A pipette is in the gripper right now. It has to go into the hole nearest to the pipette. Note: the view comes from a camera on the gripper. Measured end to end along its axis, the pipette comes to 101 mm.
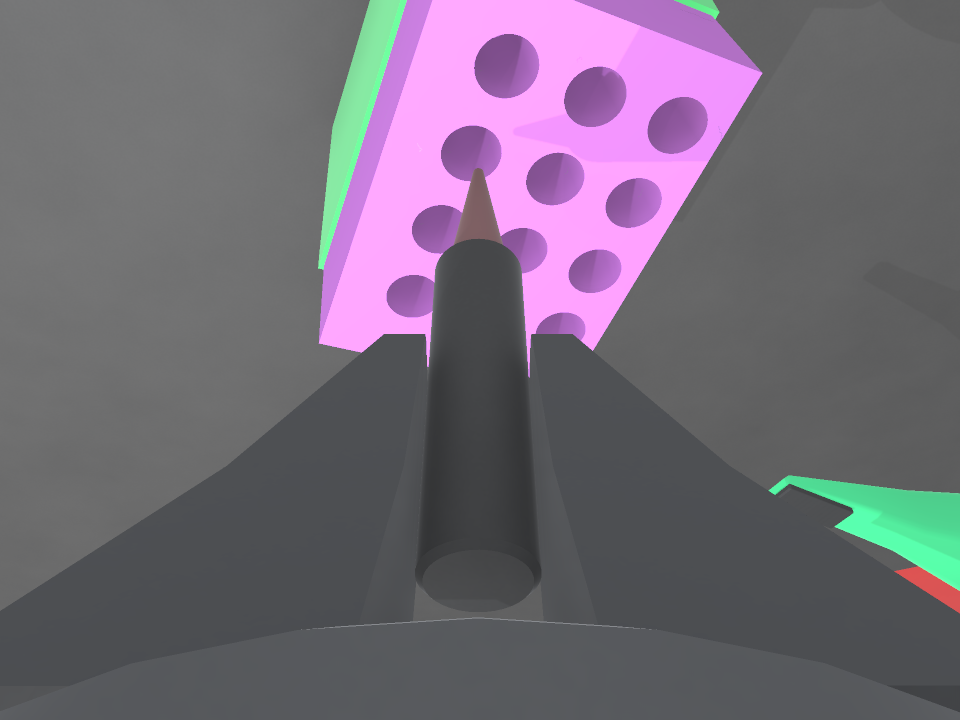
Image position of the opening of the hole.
(471, 154)

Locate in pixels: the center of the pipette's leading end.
(478, 172)

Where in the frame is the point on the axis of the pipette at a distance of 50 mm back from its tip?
(478, 320)

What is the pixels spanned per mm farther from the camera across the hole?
3.8

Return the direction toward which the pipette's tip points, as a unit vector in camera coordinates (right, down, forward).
[0.00, -0.67, 0.74]

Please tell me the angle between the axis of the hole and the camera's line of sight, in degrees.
28°

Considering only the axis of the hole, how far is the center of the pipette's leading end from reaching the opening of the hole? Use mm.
18.6 mm

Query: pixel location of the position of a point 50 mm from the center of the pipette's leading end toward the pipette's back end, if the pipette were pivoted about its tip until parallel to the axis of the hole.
(508, 318)

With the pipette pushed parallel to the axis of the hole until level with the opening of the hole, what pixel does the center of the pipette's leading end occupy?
(470, 133)

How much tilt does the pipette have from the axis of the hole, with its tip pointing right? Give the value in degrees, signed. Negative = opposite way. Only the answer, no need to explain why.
6

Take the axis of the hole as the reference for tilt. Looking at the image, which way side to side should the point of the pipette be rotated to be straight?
Left

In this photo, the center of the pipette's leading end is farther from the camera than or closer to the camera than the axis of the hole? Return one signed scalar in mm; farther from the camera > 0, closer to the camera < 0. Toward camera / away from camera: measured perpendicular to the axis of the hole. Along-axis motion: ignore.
-5.3

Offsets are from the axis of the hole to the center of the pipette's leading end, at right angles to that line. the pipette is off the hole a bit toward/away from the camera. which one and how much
toward, 5.3 mm
